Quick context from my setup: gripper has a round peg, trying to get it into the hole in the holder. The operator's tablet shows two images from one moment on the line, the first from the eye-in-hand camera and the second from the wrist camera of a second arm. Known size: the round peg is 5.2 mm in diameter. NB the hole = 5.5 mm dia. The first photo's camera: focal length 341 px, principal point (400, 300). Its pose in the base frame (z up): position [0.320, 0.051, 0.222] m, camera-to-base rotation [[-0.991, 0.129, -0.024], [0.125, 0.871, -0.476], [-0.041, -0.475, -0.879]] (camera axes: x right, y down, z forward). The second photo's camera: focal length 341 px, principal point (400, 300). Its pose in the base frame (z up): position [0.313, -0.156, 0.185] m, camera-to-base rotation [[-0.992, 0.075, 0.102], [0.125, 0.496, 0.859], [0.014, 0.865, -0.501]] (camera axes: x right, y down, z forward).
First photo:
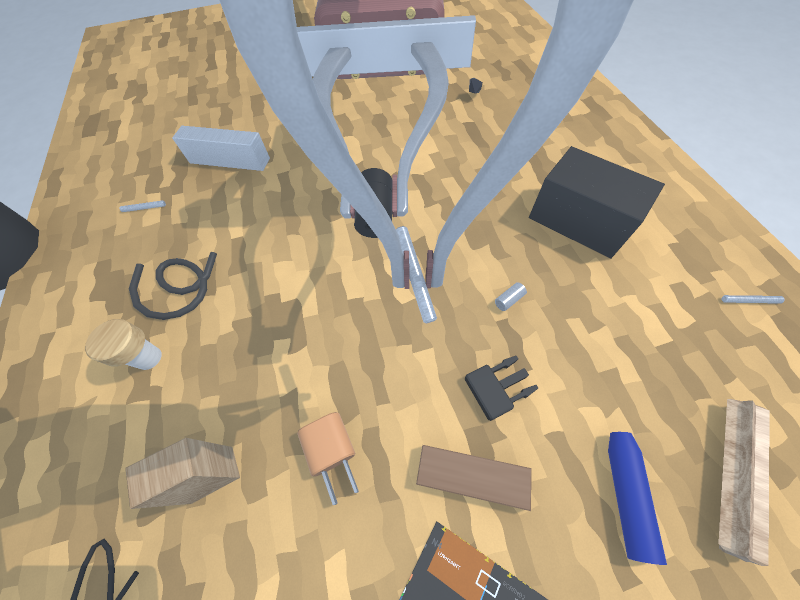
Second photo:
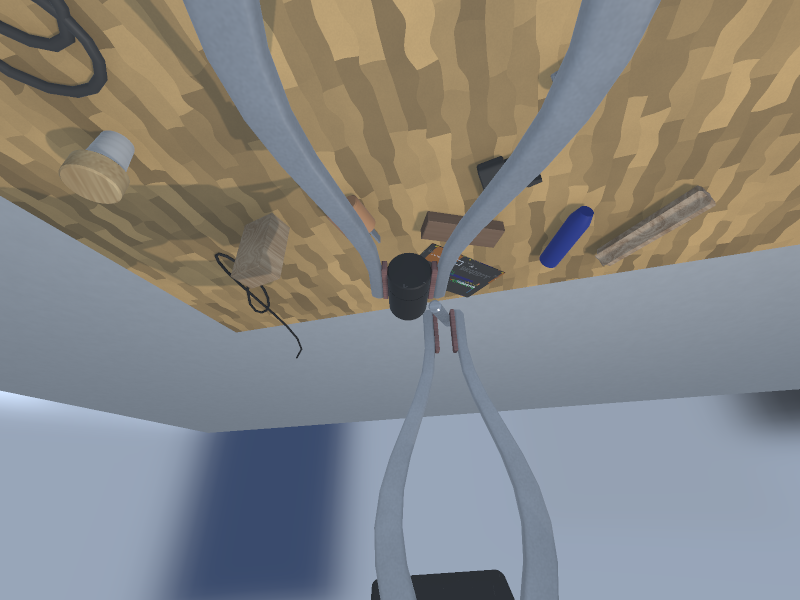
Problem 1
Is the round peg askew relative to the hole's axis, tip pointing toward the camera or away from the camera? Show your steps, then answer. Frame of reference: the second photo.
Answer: Tip at (434, 305)
30 mm back along its center line: (445, 319)
If it were straight, that would be at (428, 334)
The difference has a component of 15.8 px away from the camera
At about 1.9 px/mm, that's 15.8 / 1.9 = 8.3 mm
Its back end leans asin(8.3 / 30) = 16° that way, so its tip points toward the camera
Final answer: toward
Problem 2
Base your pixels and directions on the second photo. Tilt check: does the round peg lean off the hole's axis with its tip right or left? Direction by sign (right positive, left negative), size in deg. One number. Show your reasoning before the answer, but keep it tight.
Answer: Tip at (434, 305)
30 mm back along its center line: (445, 319)
If it were straight, that would be at (428, 334)
The difference has a component of 15.1 px right
At about 2.09 px/mm, that's 15.1 / 2.09 = 7.2 mm
Its back end leans asin(7.2 / 30) = 14° that way, so its tip points left
Final answer: -14
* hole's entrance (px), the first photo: (373, 226)
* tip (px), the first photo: (400, 228)
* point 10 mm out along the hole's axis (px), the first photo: (372, 247)
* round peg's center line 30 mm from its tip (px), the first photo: (424, 301)
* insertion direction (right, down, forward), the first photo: [0.00, -0.89, 0.45]
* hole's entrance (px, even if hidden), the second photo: (407, 303)
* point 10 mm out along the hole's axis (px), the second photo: (407, 314)
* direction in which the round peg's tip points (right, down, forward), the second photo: [-0.28, -0.23, -0.93]
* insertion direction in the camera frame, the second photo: [0.00, -0.47, -0.88]
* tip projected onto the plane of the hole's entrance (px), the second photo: (434, 303)
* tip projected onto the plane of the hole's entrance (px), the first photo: (400, 225)
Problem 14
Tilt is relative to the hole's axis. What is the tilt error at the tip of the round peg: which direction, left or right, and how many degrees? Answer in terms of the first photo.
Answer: Left, 17°
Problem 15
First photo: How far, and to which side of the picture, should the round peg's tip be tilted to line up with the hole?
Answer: 17° to the right
